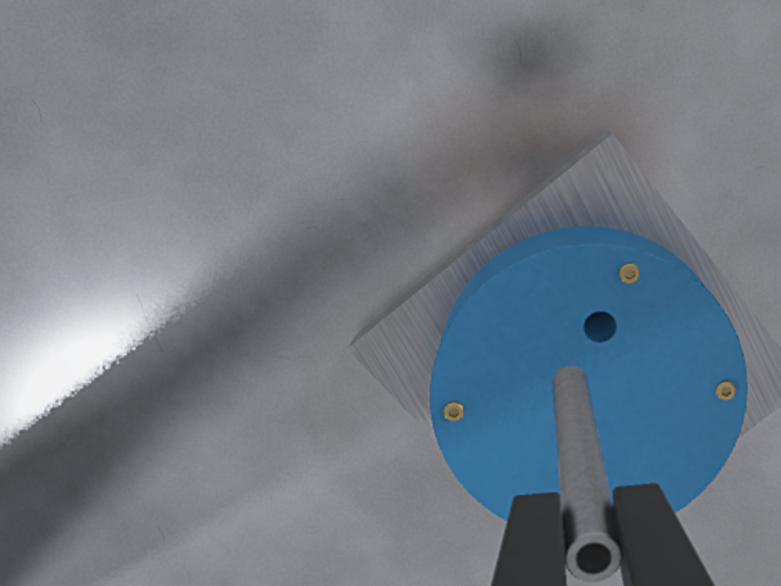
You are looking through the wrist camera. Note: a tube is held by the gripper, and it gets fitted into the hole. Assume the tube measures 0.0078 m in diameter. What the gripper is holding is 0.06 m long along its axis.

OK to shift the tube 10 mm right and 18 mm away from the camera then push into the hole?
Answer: Yes. It's already straight, so go ahead.
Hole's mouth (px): x=600, y=327
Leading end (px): x=570, y=383
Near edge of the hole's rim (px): x=596, y=312
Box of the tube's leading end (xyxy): [551, 365, 588, 400]
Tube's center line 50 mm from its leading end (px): x=588, y=517
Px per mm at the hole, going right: 3.2
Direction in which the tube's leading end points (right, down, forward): [-0.07, -0.24, 0.97]
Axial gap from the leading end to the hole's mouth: 81 mm
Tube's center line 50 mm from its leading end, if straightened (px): x=588, y=517
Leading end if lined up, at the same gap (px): x=633, y=450
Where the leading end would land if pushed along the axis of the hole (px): x=556, y=279
